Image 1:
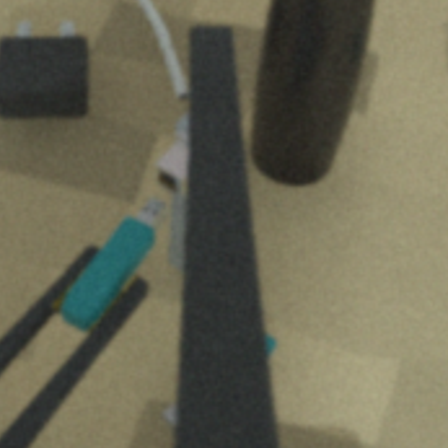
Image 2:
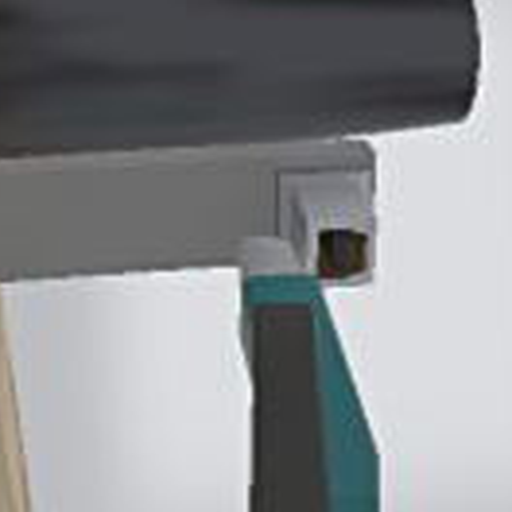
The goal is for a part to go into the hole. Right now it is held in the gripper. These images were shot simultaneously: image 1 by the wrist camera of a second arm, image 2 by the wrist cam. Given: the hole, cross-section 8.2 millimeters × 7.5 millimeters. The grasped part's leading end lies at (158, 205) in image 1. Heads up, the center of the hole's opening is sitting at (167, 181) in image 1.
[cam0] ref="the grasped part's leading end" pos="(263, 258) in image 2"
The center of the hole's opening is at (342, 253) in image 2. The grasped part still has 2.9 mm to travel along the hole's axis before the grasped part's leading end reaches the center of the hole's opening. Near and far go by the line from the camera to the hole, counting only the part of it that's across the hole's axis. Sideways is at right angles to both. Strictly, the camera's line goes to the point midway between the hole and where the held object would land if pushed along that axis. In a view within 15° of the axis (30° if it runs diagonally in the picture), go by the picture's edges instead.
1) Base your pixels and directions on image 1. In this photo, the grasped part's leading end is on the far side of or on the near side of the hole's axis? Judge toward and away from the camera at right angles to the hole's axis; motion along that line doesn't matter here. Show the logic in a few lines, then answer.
Image 1: leading end at (158, 205), hole at (167, 181)
Image 2: leading end at (263, 258), hole at (342, 253)
Let g be the gap along the axis, d the offset away from image 1's camera, and s the offset to the right in image 1
s ≈ 3.6 mm
In image 1 it looks 8.3 mm out along the axis: 0.87 g + 0.5 d = 8.3
In image 2 it looks -4.3 mm out along the axis: 0.48 g - 0.67 d + 0.57 s = -4.3
Solving: g = 2.9 mm, d = 11.6 mm
So: far side

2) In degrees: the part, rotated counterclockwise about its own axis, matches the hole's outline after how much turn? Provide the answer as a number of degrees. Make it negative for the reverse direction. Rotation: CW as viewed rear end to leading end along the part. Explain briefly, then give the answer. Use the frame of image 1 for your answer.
Across its leading end, its midline runs from (148, 200) to (168, 210)
Matched to the hole, that would run from (148, 200) to (168, 210)
So it's rolled about 0°
So: 0
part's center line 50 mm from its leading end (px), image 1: (79, 312)
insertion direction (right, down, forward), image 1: [0.61, -0.57, 0.54]
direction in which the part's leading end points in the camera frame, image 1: [0.50, -0.63, 0.59]
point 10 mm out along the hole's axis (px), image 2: (357, 284)
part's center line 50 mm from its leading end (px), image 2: (335, 502)
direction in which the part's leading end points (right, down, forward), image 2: [-0.13, -0.64, 0.76]
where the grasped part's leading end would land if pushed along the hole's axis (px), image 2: (260, 250)
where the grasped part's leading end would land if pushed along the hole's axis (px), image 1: (163, 200)
